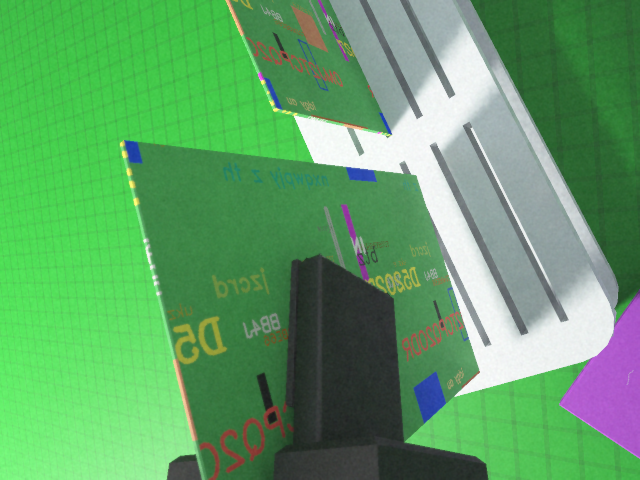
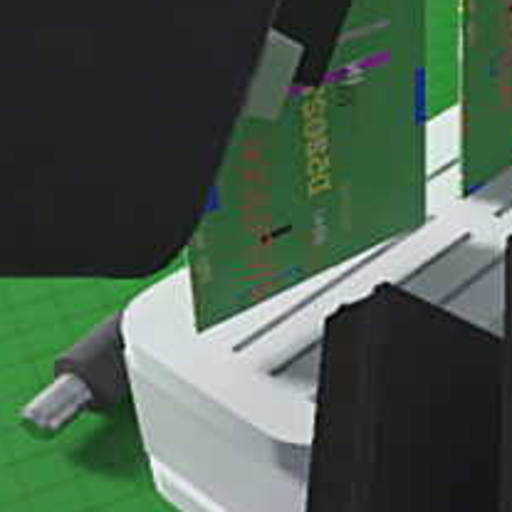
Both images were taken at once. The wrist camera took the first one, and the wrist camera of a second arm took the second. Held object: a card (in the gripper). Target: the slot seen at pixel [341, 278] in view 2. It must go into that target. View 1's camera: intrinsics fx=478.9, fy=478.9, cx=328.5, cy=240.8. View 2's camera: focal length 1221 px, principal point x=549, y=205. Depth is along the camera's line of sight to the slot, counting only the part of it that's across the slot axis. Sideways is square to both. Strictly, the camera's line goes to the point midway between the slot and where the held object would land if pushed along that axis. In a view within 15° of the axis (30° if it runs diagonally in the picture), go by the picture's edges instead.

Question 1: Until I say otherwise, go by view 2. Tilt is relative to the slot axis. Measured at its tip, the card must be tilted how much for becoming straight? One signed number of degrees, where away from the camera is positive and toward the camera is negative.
+2.8°

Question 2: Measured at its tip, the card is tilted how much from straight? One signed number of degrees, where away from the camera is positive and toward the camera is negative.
-2.8°

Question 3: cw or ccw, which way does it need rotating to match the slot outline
ccw

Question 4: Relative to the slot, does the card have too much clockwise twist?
Yes.

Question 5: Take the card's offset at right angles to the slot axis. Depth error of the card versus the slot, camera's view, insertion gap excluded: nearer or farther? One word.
nearer

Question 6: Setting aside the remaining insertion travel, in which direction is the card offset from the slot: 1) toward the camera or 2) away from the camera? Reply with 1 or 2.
1
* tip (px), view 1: x=446, y=271
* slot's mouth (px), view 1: x=443, y=251
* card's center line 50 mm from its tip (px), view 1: x=342, y=303
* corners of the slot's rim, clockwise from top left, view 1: x=399, y=164, x=405, y=161, x=491, y=343, x=484, y=345
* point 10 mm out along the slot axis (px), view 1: x=430, y=255
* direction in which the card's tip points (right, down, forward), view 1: [0.57, -0.06, 0.82]
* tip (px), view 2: x=319, y=273
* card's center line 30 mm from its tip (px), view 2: x=310, y=137
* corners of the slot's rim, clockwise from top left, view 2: x=231, y=347, x=429, y=214, x=436, y=217, x=238, y=352
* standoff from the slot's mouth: 4.3 mm
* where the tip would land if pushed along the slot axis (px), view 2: x=321, y=290
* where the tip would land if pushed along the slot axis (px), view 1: x=451, y=269
